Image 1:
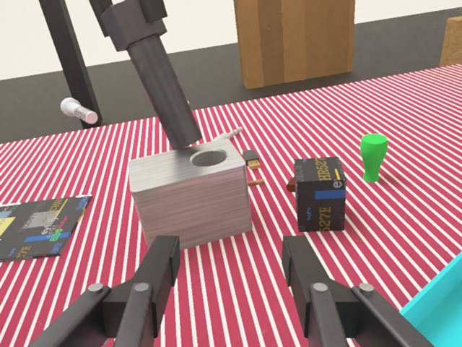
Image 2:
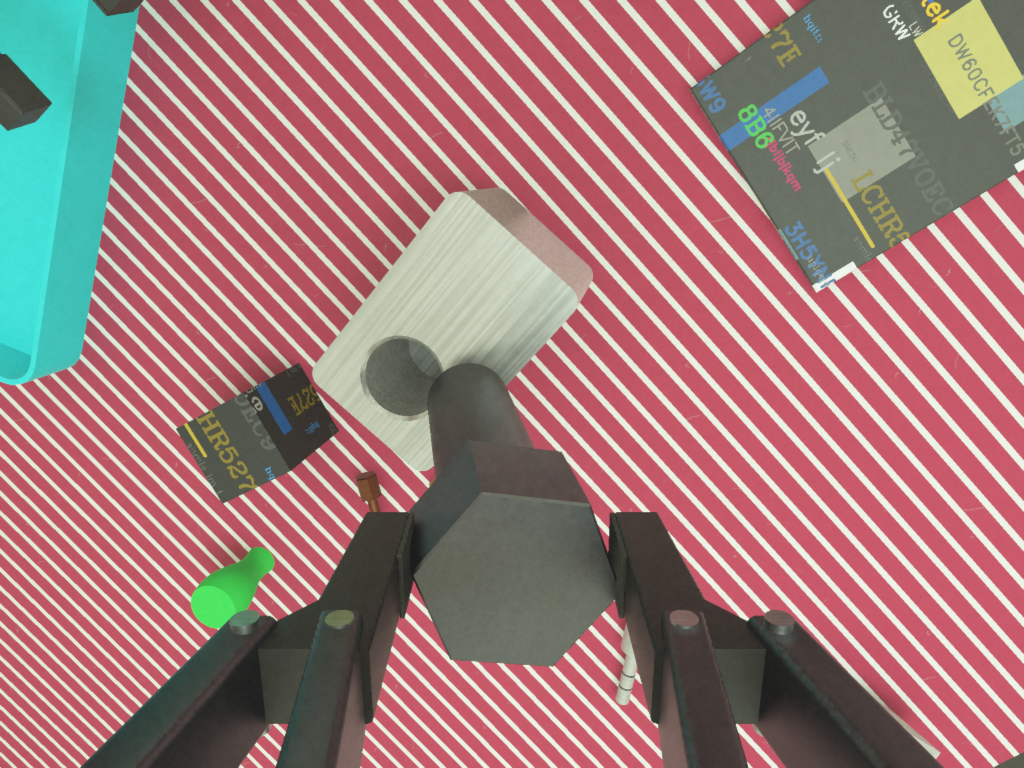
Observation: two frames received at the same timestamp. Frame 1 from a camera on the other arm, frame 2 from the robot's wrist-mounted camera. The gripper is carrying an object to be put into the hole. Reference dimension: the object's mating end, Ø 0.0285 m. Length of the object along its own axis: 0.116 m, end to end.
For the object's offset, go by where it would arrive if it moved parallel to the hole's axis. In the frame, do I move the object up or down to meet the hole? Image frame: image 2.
up
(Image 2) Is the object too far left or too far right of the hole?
right
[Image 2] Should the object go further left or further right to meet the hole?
left
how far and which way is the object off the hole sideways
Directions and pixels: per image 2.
25.9 mm right
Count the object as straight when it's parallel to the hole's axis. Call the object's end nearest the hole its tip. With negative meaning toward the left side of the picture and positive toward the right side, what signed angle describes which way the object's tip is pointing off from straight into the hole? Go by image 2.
-19°
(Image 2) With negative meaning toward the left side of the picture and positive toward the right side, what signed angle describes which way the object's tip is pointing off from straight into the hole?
-19°
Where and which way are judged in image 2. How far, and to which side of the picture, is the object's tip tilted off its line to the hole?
19° to the left
